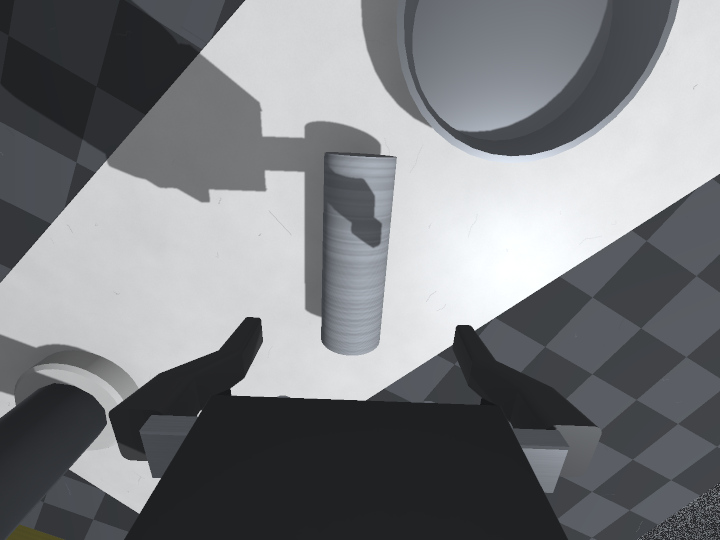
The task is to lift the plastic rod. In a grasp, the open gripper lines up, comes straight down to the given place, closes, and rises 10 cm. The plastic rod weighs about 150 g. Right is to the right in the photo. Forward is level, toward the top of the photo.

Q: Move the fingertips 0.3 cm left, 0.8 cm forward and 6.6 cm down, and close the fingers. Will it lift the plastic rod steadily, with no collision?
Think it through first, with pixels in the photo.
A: Open fingertips: (287, 260) and (422, 265)
Their height above the table: 3.5 cm
Way in: clear.
The fingers overlap it by 0.6 cm from their tips.
They meet a corner or a slope.
That's too steep for friction to hold.
Answer: No
